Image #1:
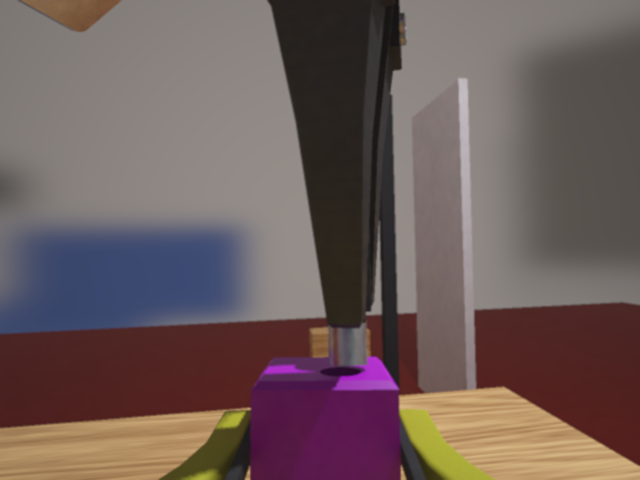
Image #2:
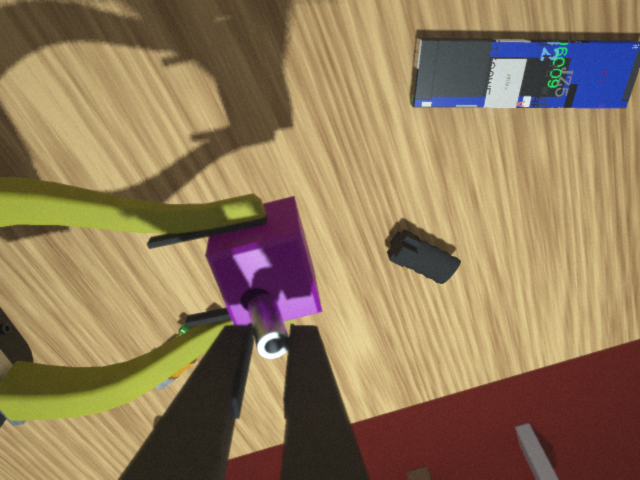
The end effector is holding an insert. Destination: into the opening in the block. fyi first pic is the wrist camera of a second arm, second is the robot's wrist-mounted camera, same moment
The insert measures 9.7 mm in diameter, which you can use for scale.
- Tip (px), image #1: (348, 364)
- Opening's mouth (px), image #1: (340, 371)
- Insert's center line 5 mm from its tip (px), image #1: (347, 343)
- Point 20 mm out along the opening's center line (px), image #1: (339, 288)
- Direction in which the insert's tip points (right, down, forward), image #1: [0.01, 0.97, -0.25]
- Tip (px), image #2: (262, 306)
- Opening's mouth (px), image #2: (256, 300)
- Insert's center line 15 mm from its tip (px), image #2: (271, 336)
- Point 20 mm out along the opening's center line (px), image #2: (255, 343)
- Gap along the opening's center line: 1.3 mm
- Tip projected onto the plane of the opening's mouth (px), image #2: (262, 304)
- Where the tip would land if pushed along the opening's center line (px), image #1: (348, 370)
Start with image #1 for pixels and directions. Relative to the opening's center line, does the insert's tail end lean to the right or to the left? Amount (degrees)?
0°
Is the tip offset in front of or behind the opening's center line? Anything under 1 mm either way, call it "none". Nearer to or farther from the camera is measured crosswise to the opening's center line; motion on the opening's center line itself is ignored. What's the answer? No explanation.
Behind
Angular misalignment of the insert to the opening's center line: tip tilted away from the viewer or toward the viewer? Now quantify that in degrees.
Toward, 9°
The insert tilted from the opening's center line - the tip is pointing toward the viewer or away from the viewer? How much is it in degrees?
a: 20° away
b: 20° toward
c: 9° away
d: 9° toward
d
